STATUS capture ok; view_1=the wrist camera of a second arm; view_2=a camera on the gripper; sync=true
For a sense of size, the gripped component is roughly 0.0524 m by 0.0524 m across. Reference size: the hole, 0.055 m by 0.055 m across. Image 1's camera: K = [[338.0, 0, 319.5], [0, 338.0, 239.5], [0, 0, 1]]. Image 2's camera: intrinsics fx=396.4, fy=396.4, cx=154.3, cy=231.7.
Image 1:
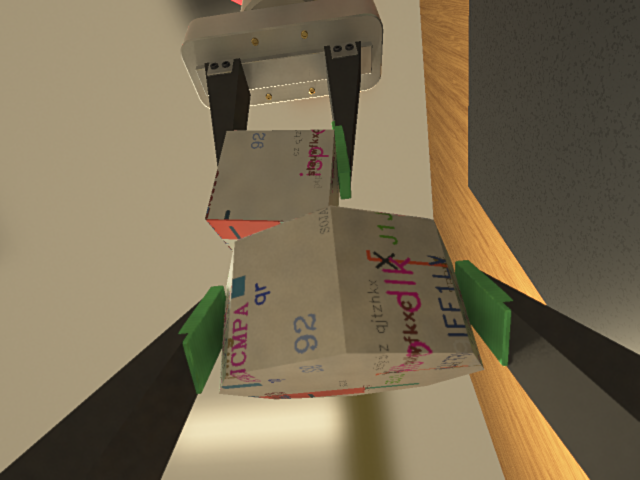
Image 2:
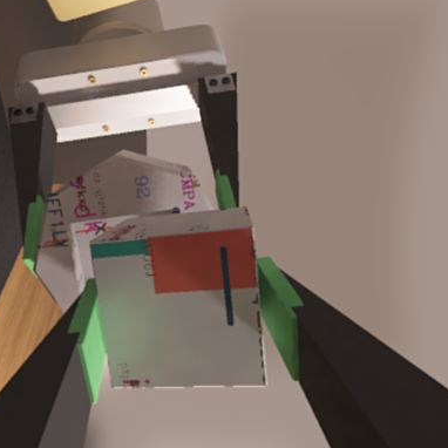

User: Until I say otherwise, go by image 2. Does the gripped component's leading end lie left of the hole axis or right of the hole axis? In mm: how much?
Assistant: 27.8 mm right
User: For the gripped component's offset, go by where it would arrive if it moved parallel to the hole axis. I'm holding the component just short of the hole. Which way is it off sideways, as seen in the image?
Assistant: Right.
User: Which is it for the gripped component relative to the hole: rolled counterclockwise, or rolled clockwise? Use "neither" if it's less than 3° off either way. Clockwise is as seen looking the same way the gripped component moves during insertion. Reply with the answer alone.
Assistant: neither
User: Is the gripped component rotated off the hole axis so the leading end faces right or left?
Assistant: right
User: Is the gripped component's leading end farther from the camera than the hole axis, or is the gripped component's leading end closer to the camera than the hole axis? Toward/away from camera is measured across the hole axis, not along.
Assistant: closer
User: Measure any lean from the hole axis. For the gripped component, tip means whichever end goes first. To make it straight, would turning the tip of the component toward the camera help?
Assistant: Yes
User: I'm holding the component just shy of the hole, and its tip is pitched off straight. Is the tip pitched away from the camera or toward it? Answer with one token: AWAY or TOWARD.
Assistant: AWAY
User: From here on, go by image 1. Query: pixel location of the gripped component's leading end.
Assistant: [277, 246]
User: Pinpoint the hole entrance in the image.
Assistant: [339, 274]
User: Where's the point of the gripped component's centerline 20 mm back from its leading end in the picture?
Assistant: [282, 210]
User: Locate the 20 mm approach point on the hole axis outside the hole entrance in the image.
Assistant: [335, 237]
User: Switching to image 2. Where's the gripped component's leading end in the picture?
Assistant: [191, 271]
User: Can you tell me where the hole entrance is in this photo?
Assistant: [131, 270]
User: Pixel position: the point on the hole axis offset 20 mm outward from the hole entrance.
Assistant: [128, 286]
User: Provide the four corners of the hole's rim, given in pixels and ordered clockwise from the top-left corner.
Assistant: [65, 224], [180, 208], [194, 314], [87, 327]
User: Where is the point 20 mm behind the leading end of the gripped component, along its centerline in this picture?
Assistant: [186, 285]
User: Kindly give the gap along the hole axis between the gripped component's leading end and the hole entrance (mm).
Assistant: 17.1
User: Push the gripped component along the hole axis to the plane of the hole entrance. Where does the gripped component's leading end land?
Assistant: [188, 258]
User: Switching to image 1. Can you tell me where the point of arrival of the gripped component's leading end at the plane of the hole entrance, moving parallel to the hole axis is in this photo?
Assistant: [278, 279]
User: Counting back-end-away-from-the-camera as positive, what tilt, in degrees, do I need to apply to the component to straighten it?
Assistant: 6 degrees
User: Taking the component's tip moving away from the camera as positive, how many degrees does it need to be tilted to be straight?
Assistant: -6°
